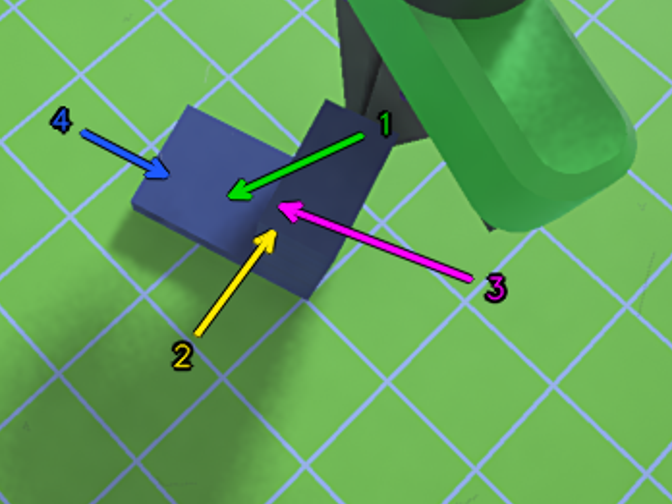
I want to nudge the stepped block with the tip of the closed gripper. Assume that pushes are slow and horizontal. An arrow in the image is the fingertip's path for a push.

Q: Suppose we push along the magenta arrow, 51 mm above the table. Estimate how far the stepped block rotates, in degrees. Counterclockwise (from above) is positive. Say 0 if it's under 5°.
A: -17
